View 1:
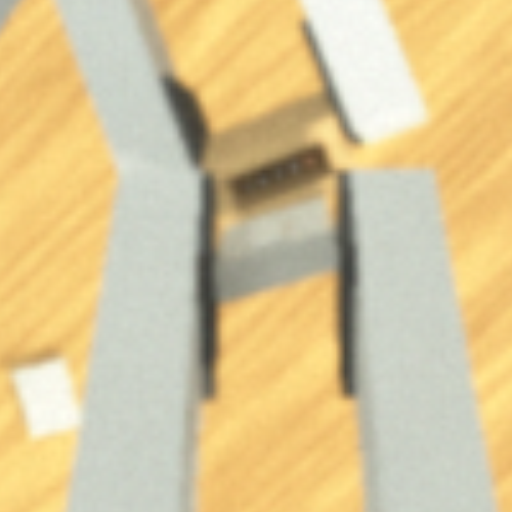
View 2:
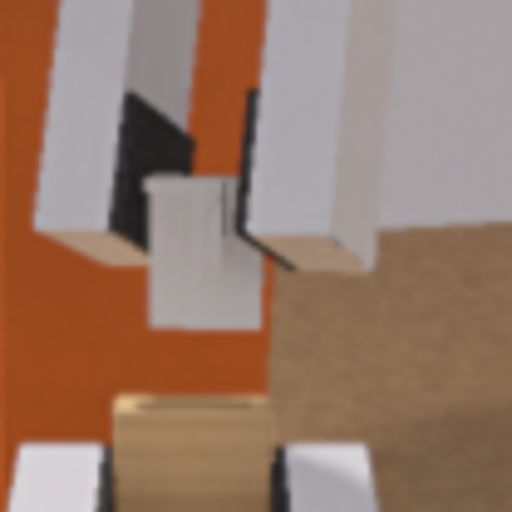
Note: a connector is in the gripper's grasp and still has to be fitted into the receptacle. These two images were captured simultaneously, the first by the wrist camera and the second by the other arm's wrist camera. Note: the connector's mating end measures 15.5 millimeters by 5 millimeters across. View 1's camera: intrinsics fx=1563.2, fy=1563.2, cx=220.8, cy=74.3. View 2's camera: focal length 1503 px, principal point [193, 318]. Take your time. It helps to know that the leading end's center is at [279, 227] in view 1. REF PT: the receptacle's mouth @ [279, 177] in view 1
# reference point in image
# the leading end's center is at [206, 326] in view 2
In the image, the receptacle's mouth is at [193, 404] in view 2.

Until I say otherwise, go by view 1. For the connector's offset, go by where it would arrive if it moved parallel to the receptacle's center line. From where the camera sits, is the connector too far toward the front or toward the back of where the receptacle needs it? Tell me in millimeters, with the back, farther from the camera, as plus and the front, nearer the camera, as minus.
+4.9 mm

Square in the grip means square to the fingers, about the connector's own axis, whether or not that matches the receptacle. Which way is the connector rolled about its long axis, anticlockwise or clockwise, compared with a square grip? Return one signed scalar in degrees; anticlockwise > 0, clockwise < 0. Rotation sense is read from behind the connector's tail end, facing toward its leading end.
17

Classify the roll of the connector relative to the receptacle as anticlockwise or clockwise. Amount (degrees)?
clockwise, 4 degrees

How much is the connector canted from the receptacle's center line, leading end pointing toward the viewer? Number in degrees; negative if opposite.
-2
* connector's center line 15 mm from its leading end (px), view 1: [277, 255]
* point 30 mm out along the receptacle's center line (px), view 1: [279, 233]
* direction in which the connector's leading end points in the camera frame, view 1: [0.06, -0.15, 0.99]
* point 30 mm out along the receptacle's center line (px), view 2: [193, 189]
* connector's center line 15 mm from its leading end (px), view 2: [207, 221]
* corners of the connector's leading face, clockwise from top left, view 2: [154, 322], [261, 324], [260, 330], [150, 328]
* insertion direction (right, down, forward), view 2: [0.00, 0.99, 0.13]
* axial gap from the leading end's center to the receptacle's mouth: 10.4 mm
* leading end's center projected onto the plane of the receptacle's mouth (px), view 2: [206, 398]
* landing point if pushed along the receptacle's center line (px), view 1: [279, 208]

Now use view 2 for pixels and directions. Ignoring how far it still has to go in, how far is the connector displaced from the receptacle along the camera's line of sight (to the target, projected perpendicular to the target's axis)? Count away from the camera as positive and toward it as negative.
+4.5 mm

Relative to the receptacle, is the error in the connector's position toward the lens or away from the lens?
Away from the lens
